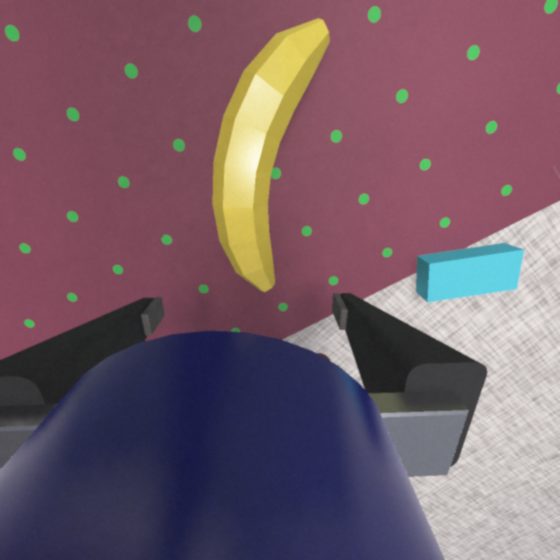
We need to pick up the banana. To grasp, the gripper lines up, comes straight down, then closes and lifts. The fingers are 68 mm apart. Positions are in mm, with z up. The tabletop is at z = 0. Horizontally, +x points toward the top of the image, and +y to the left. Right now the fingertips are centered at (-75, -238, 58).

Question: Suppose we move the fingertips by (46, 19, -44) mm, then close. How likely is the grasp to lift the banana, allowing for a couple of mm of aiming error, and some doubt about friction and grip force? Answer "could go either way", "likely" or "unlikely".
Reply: could go either way

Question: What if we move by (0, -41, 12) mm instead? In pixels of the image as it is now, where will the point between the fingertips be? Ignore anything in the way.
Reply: (357, 317)

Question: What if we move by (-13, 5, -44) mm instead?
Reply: (245, 288)

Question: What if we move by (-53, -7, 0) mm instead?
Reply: (268, 402)
